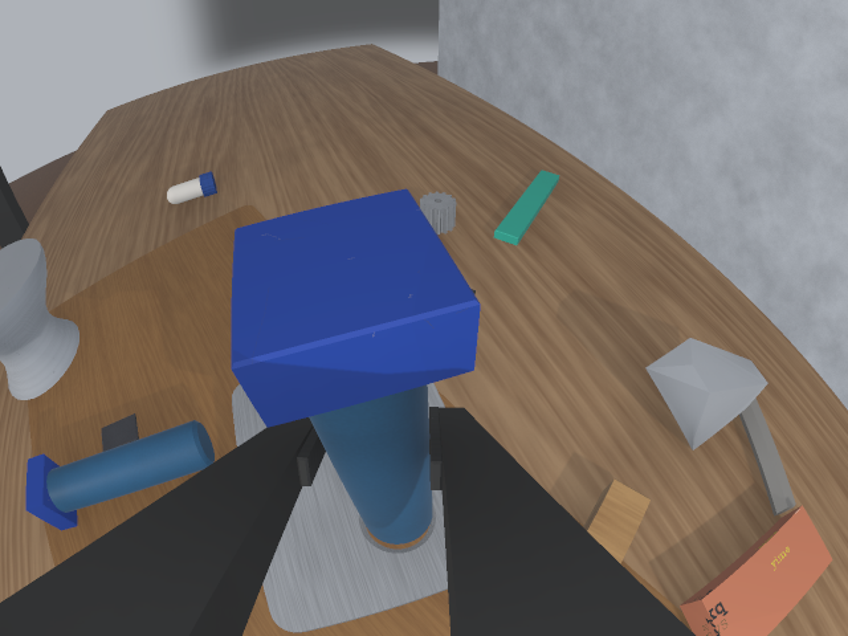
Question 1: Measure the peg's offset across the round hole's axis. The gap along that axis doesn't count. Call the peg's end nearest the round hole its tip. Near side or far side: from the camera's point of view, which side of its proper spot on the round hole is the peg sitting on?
Near side
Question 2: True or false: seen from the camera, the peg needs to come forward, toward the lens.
False
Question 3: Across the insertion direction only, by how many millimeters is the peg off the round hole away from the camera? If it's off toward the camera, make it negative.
-1 mm
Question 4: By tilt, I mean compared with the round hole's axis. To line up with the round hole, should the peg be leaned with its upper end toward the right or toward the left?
Its upper end should be leaned toward the right.
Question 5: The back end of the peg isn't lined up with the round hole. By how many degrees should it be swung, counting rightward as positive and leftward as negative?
+2°
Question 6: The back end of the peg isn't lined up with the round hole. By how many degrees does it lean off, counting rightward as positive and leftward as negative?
-2°
